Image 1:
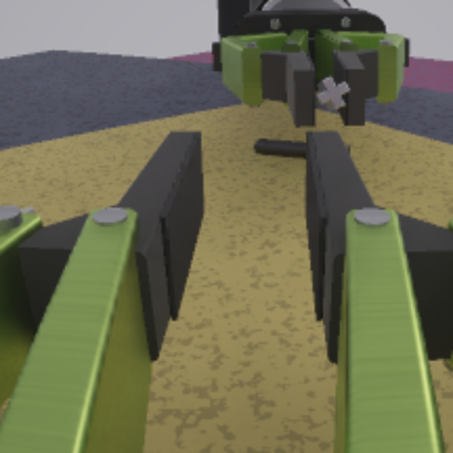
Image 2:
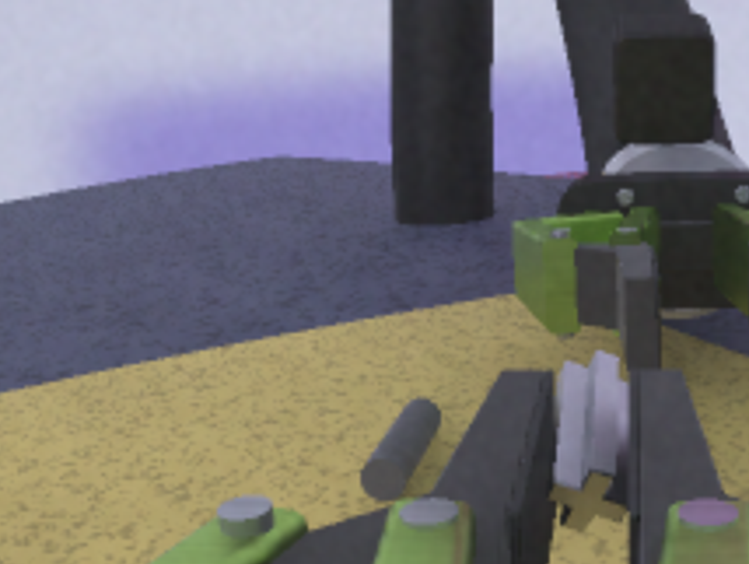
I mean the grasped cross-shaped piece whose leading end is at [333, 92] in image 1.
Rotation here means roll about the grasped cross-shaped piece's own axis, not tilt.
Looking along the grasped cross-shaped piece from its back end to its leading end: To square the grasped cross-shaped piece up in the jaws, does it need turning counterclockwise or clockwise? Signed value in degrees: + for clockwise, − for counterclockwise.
-24

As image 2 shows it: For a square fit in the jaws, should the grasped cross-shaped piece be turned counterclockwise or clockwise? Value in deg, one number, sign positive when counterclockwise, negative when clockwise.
24
